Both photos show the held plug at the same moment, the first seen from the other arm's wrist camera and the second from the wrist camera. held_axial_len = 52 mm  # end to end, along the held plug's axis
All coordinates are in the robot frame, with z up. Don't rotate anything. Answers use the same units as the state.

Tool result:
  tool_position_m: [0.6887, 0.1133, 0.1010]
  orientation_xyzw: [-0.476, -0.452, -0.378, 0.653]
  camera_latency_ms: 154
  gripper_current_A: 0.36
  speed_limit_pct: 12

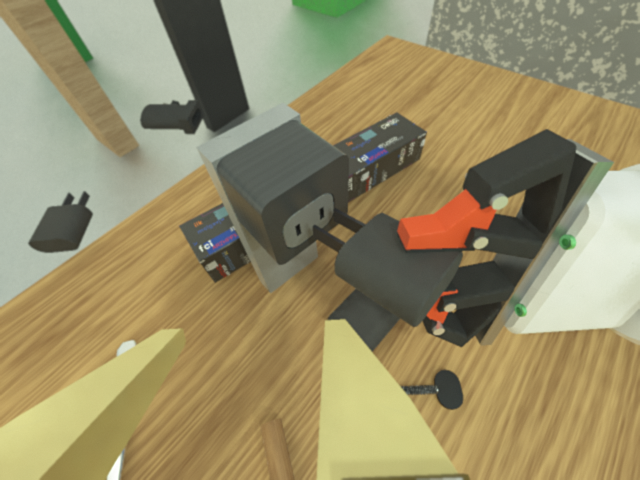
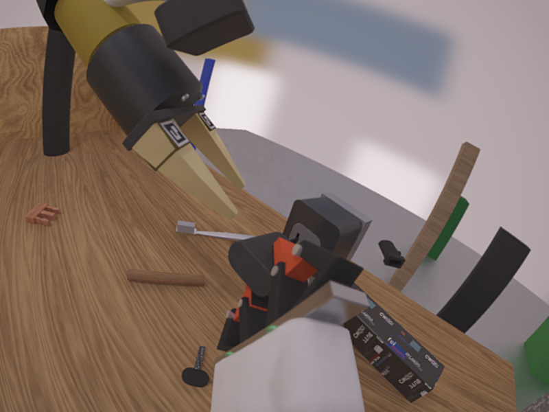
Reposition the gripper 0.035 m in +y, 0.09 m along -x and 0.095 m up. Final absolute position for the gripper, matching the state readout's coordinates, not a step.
[0.5987, 0.1483, 0.1960]
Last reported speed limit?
12%
